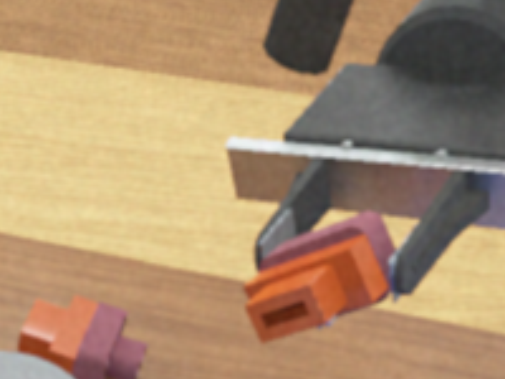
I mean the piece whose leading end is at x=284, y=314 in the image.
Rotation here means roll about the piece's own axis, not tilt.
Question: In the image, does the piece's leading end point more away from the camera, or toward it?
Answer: Toward
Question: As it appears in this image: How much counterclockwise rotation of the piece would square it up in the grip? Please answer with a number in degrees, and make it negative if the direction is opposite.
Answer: -24.1
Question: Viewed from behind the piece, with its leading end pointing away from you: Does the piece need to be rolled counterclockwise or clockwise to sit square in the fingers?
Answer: Counterclockwise
